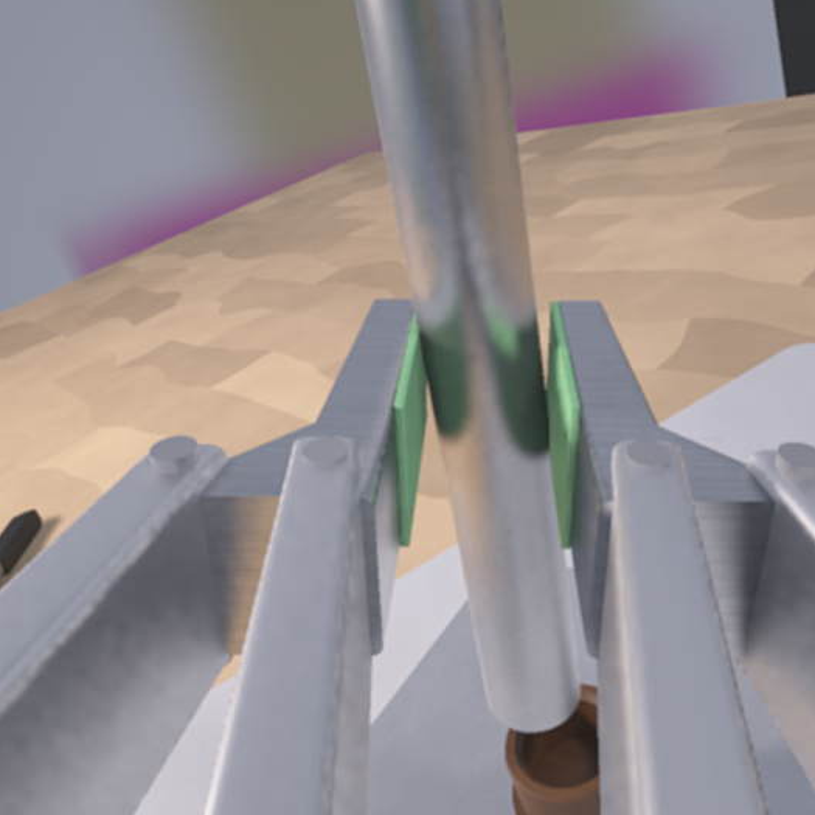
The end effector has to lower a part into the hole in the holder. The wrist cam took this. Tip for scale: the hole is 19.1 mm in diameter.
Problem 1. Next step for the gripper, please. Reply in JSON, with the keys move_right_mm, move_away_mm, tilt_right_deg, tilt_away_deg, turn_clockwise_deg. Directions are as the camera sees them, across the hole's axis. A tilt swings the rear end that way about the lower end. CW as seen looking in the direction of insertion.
{"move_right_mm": 3.0, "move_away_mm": -1.0, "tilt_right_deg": -8, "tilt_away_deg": 3, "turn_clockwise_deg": 0}
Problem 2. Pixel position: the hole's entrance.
(567,737)
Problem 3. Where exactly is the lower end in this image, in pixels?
(533,690)
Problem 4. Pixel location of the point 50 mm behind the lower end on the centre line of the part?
(500,472)
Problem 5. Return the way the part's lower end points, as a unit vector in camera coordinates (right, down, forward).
[0.13, 0.90, 0.42]
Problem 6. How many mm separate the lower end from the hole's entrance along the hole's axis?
13.5 mm
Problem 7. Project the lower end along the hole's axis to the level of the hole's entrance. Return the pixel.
(551,738)
